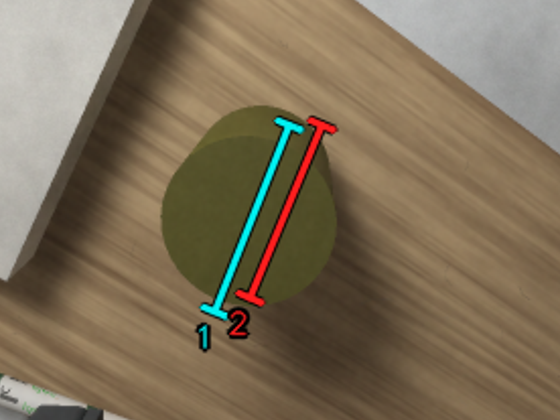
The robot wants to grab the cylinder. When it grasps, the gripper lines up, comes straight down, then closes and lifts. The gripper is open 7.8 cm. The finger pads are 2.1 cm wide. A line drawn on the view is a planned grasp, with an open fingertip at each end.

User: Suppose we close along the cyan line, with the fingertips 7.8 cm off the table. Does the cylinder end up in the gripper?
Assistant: Yes
